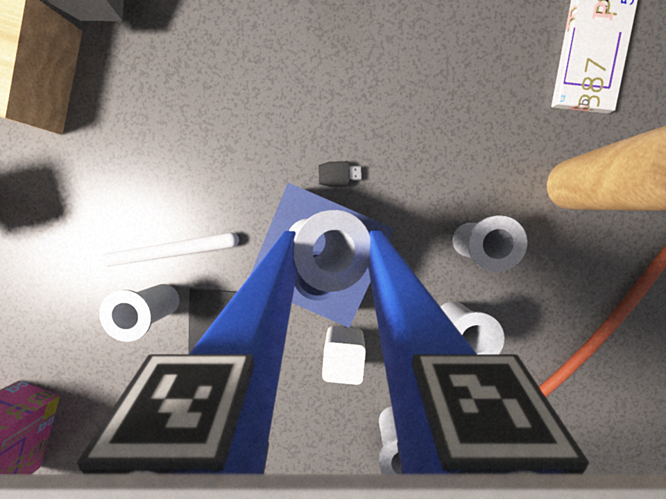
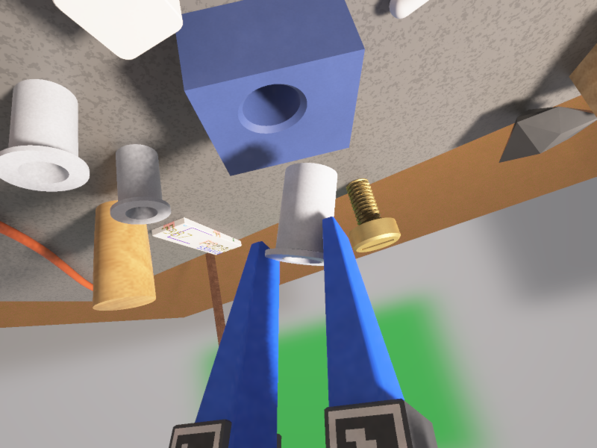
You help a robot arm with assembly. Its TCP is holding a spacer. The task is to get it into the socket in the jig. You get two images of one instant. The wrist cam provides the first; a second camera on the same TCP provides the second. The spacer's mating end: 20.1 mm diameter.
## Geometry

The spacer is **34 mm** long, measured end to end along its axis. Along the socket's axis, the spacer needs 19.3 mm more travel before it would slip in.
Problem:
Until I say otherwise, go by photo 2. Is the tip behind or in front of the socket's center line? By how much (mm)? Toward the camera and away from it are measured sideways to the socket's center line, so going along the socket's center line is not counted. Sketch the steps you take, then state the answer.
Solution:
Tip at (311, 173), socket at (273, 111)
Gap along the axis ≈ 19.3 mm
Pushed straight in, it lands at (299, 132)
Its miss has a component of 28.1 px away from the viewer
Scale that way ≈ 1.65 px/mm
Offset = 28.1 / 1.65 = 17.0 mm
Final answer: Behind, 17.0 mm
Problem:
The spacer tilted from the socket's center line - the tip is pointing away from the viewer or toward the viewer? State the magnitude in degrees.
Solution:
Toward, 5 degrees
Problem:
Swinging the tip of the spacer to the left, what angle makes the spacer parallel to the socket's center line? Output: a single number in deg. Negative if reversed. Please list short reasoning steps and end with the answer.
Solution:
Tip at (311, 173)
30 mm back along its center line: (303, 250)
If it were straight, that would be at (332, 246)
The difference has a component of 29.2 px to the left
At about 2.77 px/mm, that's 29.2 / 2.77 = 10.5 mm
Its back end leans asin(10.5 / 30) = 20° that way, so its tip points to the right
Final answer: 20
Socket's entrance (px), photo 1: (317, 276)
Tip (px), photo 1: (309, 241)
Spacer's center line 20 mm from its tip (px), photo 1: (322, 246)
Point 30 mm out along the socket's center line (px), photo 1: (310, 289)
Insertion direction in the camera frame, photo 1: [0.04, -0.09, 0.99]
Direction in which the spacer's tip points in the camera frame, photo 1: [-0.32, -0.12, 0.94]
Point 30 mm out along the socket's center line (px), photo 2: (292, 183)
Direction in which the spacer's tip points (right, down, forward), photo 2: [0.11, -0.97, 0.22]
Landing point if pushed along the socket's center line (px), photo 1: (314, 239)
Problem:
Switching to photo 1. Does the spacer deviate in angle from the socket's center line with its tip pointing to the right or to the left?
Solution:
Left
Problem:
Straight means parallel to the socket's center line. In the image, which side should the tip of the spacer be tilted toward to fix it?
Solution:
Right
